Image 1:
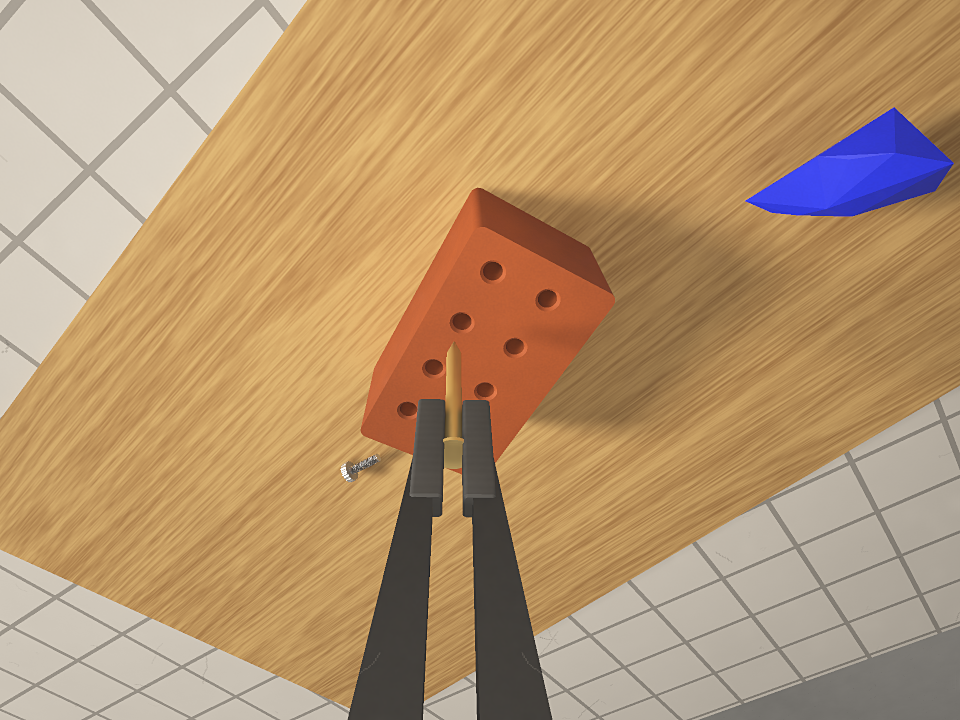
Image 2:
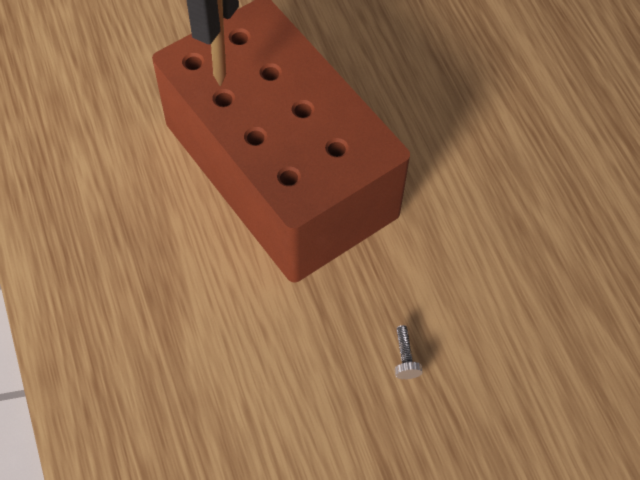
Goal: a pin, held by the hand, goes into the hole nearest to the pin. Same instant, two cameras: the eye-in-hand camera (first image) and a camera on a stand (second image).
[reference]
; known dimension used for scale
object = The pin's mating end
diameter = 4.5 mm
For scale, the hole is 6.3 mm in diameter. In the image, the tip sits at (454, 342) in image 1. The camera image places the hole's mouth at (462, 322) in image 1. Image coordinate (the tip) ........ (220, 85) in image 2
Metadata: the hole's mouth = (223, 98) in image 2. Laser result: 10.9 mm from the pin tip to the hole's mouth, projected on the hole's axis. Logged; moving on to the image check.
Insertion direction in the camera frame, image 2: [-0.01, 0.49, 0.87]

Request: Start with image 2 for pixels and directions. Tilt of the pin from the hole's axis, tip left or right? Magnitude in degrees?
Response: Left, 2°

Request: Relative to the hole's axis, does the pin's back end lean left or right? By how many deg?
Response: Right, 2°

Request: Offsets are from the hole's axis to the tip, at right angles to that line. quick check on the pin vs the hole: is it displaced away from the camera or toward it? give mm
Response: toward the camera, 2.7 mm
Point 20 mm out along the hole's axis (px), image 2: (219, 62)
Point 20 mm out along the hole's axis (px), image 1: (462, 355)
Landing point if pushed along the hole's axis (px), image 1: (454, 325)
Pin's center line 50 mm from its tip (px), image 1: (453, 453)
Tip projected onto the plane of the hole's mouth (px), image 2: (222, 104)

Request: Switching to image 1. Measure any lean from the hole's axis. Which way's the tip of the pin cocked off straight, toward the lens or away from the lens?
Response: Toward

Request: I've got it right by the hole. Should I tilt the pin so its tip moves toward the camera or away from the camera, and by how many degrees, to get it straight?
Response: Tip away from the camera, 2°
